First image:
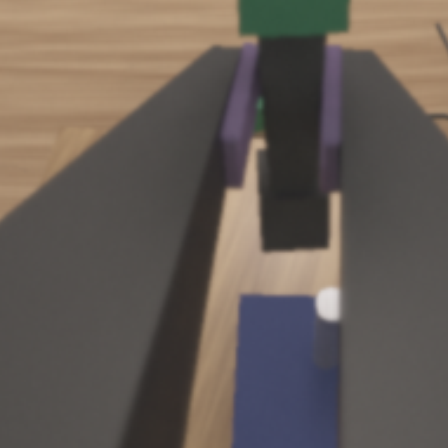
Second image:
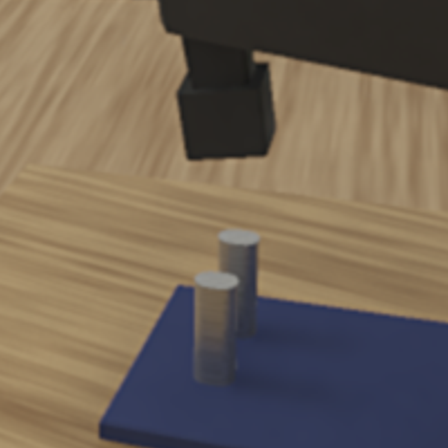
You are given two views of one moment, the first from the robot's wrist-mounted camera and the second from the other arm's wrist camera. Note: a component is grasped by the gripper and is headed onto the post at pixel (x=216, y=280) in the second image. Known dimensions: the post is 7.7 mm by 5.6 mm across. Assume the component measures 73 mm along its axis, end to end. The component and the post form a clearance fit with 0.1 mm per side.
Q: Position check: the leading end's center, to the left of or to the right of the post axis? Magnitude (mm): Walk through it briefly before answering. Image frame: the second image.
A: Leading end at [231, 144], post at [216, 280]
Gap along the axis ≈ 30.0 mm
Pushed straight on, it lands at [228, 307]
Its miss has a component of 12.1 px right
Scale that way ≈ 5.81 px/mm
Offset = 12.1 / 5.81 = 2.1 mm
Final answer: right, 2.1 mm
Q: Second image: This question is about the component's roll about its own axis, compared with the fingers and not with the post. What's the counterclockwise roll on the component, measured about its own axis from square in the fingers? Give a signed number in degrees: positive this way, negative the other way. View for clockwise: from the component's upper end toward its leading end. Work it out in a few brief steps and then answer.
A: Across its leading end, its midline runs from [191, 147] to [272, 142]
Square in the fingers, that would run from [193, 144] to [271, 145]
So it's rolled about 7° counterclockwise
Final answer: 7
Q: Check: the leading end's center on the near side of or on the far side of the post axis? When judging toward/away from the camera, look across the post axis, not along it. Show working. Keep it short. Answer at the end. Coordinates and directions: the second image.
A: The second image: leading end at [231, 144], post at [216, 280]
The first image: leading end at [293, 225], post at [332, 303]
Let g be the gap along the axis, d the offset away from the second image's camera, and s the offset to the right in the second image
s ≈ 2.1 mm
In the second image it looks 21.3 mm out along the axis: 0.86 g + 0.5 d = 21.3
In the first image it looks -7.8 mm across the axis (right is positive): 0.93 d + 0.37 s = -7.8
Solving: g = 30.1 mm, d = -9.2 mm
Final answer: near side
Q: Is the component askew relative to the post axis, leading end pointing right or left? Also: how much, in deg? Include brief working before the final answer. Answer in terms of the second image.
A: Leading end at [231, 144]
10 mm back along its center line: [224, 85]
If it were straight, that would be at [233, 84]
The difference has a component of 9.4 px left
At about 6.57 px/mm, that's 9.4 / 6.57 = 1.4 mm
Its upper end leans asin(1.4 / 10) = 8° that way, so its leading end points right
Final answer: right, 8°
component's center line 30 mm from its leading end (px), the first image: [290, 68]
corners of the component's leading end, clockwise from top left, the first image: [258, 201], [322, 197], [331, 250], [260, 254]
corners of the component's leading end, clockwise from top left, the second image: [198, 132], [277, 127], [267, 158], [185, 162]
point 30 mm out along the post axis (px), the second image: [219, 121]
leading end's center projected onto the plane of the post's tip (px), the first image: [288, 321]
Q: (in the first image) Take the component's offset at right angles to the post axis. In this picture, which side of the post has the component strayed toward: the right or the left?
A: It has strayed toward the left.
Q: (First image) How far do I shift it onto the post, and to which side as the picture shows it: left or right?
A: 8.1 mm to the right
